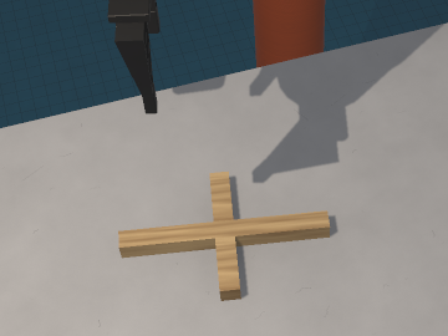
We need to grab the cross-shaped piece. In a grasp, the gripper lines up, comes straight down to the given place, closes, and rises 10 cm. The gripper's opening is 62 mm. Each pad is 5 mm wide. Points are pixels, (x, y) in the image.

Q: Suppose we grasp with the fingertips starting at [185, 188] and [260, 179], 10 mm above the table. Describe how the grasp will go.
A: It's held firmly, and lifts cleanly.
